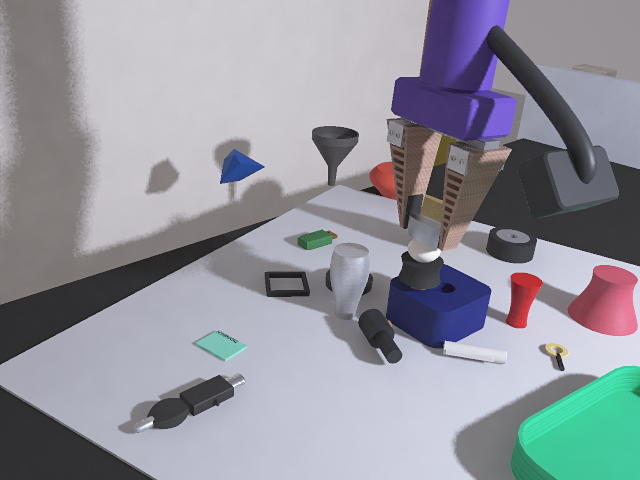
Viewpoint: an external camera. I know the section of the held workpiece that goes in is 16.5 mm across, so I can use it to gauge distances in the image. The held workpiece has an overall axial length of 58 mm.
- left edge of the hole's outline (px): (432, 285)
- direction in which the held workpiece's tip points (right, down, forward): [-0.07, 0.90, 0.42]
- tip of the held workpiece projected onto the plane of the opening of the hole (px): (417, 288)
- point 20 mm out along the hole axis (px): (447, 265)
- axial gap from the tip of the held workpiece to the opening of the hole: 2.5 mm
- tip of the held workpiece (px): (418, 285)
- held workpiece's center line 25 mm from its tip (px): (422, 258)
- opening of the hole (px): (443, 287)
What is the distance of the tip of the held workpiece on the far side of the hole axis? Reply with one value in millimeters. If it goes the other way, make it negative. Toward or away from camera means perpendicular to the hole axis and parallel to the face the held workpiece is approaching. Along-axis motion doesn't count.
-9.7
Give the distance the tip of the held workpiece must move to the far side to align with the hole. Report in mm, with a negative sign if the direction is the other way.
9.7
